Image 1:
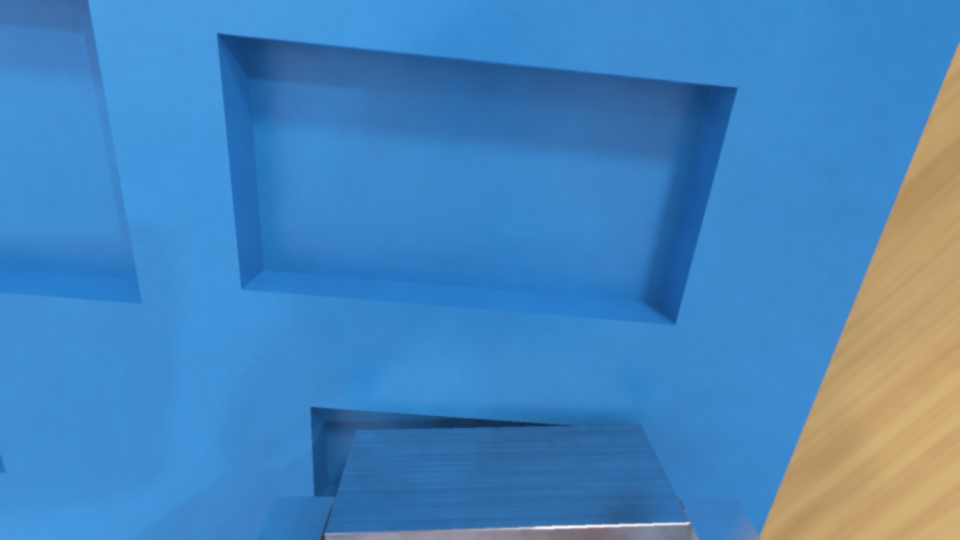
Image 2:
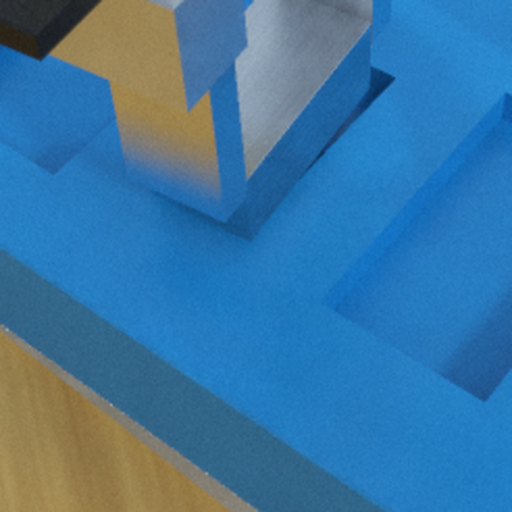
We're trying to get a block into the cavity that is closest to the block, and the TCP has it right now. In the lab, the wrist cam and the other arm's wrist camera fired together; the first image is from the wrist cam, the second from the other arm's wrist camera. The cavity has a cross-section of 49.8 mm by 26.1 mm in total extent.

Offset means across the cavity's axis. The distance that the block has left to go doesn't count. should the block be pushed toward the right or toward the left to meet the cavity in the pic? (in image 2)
toward the right
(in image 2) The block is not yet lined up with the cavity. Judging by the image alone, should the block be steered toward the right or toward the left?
Toward the right
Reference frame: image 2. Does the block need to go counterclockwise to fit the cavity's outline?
No
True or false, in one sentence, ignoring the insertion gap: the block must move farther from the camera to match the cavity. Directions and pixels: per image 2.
True, it must move farther from the camera.
